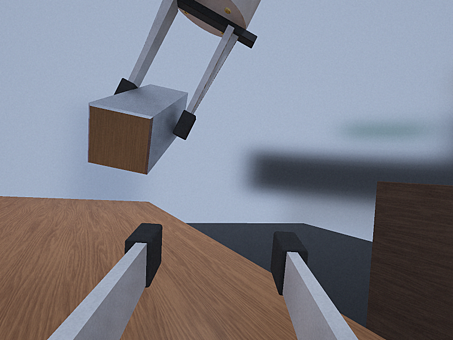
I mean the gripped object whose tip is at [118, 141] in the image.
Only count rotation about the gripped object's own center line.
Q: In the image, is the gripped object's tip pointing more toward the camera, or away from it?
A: toward
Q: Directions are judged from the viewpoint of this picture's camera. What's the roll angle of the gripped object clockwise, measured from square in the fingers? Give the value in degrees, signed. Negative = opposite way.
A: -15
